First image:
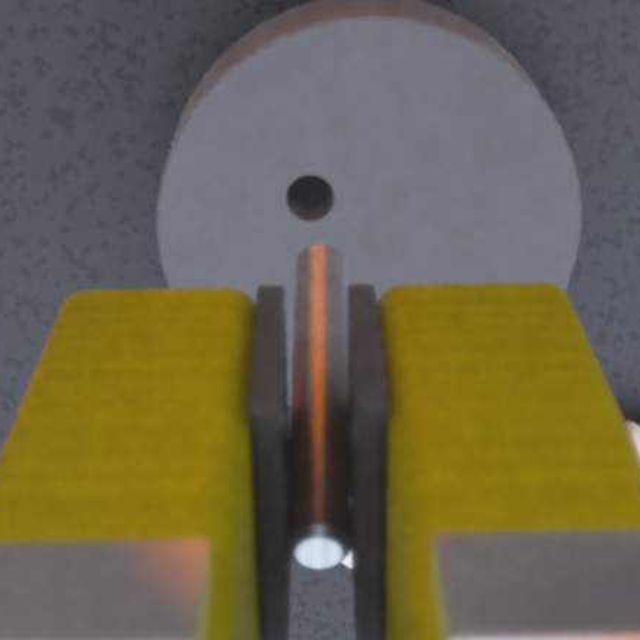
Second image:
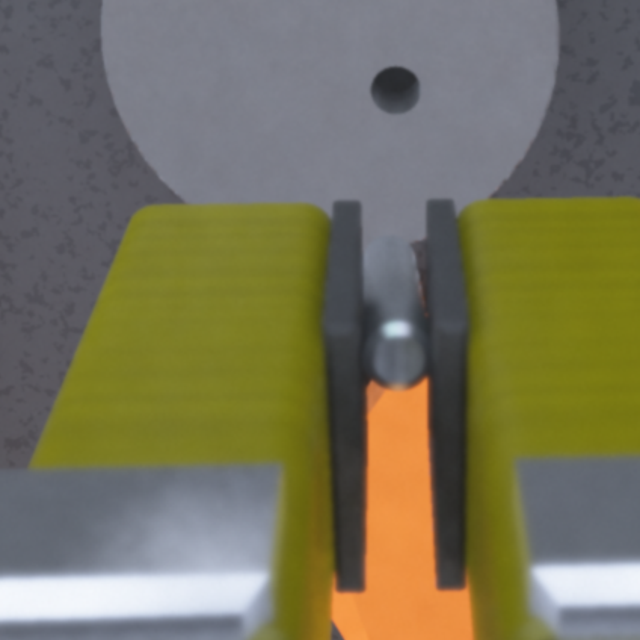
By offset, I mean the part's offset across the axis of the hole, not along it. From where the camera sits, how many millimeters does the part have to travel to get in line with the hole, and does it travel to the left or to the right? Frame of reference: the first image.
0.9 mm, to the left

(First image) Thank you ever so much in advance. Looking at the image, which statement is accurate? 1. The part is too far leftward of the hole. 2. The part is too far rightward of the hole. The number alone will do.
2

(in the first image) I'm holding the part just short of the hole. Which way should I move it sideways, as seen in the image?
Left.

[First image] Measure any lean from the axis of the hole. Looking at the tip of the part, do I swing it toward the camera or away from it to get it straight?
Away

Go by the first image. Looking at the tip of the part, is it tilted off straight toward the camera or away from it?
Toward

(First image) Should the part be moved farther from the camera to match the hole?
Yes

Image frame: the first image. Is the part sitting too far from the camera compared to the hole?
No

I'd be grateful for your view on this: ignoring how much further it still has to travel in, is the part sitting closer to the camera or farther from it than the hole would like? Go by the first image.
closer
